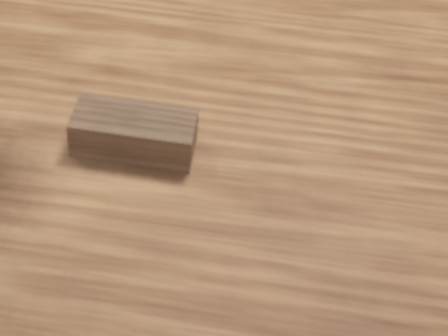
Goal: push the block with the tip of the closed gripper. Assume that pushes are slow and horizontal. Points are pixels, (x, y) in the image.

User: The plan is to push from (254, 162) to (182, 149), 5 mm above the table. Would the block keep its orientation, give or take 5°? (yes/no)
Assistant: yes
